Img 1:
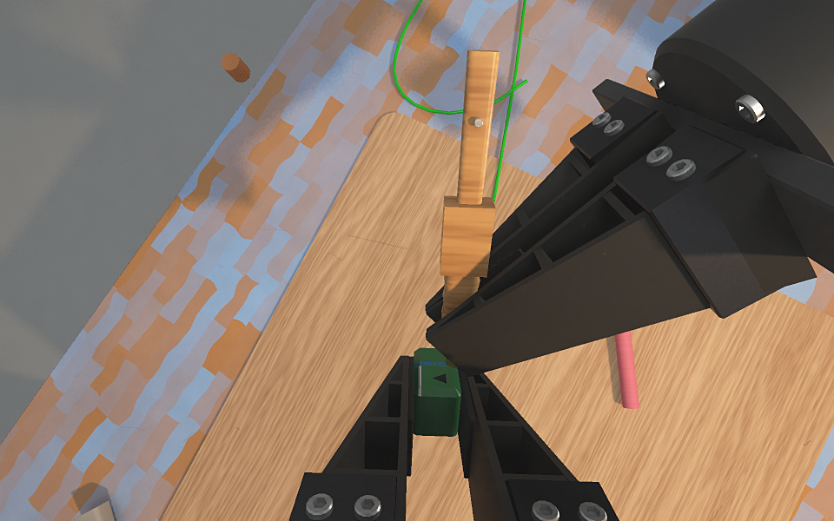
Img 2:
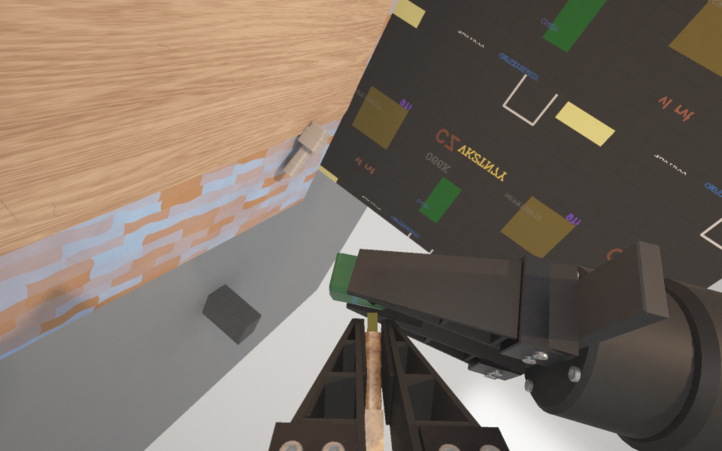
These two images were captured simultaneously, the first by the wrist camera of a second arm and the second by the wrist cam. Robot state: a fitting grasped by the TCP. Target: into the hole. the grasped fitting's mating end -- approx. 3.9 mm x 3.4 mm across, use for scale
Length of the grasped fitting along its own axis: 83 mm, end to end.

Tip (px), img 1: [453, 364]
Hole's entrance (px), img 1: [441, 378]
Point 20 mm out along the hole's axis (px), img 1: [445, 318]
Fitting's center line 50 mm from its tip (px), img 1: [468, 206]
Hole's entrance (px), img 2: [373, 303]
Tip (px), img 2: [372, 313]
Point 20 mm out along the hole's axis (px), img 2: [363, 355]
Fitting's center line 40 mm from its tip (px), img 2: [371, 434]
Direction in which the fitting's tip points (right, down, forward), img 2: [0.02, -0.88, 0.47]
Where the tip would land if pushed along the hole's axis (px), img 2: [374, 300]
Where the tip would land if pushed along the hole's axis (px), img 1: [452, 379]
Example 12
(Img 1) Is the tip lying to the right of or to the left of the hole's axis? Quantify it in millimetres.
Right, 3.2 mm
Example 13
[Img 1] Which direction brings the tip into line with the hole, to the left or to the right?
Left
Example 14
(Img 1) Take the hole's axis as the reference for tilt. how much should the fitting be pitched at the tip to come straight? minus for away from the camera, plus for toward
+10°
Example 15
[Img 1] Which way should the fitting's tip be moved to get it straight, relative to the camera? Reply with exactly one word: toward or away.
toward
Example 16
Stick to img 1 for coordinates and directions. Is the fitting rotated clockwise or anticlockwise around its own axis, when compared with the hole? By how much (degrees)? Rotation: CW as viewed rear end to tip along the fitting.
Clockwise, 1 deg
